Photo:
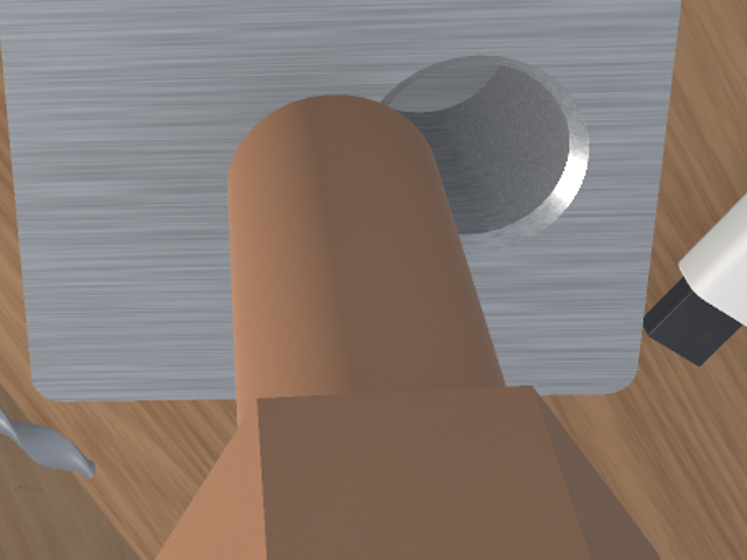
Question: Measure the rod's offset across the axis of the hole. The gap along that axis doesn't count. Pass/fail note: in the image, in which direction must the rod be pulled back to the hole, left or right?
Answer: Right
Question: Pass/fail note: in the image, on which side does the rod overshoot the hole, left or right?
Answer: Left
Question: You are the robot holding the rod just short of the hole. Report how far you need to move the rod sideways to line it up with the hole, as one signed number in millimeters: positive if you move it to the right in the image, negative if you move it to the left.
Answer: +19 mm
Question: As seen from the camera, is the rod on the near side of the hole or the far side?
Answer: near
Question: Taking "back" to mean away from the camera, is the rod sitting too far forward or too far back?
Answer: too far forward
